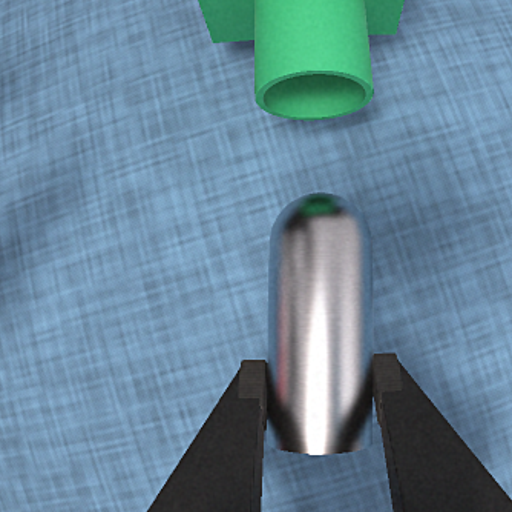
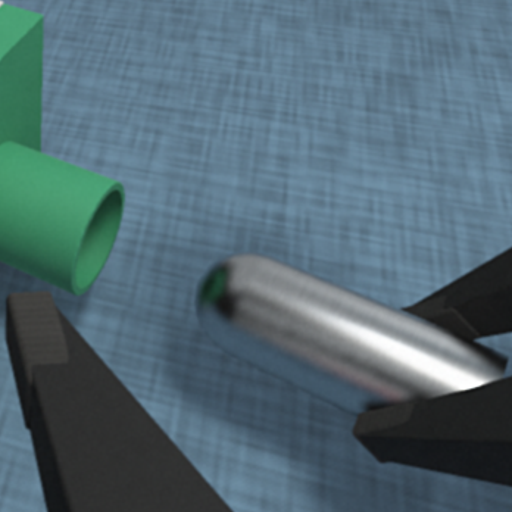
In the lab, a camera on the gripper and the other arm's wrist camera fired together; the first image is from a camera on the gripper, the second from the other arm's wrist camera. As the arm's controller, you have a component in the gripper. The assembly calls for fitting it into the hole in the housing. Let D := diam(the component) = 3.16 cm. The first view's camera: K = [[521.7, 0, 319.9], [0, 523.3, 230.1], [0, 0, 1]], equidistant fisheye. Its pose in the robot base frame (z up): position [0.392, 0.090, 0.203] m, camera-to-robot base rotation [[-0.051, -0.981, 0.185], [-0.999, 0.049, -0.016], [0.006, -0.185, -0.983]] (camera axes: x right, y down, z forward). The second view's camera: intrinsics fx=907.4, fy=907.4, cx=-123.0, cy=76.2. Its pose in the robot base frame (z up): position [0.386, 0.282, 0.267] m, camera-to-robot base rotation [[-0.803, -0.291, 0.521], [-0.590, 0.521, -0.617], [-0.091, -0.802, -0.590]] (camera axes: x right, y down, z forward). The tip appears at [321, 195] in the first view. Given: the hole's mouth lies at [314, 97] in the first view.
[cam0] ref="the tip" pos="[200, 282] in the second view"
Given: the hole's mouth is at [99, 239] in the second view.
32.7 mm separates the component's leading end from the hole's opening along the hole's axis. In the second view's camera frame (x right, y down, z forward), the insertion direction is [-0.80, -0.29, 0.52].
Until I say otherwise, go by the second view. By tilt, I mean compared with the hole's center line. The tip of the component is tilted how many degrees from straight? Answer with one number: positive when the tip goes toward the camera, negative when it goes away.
-3°
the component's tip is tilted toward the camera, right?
no
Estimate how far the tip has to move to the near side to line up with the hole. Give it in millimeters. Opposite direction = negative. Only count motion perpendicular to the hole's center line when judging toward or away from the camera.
1
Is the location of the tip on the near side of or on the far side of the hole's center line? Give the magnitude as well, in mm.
1 mm to the far side
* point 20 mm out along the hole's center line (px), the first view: [317, 155]
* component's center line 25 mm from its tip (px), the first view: [320, 275]
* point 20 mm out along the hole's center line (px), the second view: [159, 263]
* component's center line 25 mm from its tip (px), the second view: [284, 320]
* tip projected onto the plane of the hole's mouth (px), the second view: [99, 240]
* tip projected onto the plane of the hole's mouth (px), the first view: [315, 99]
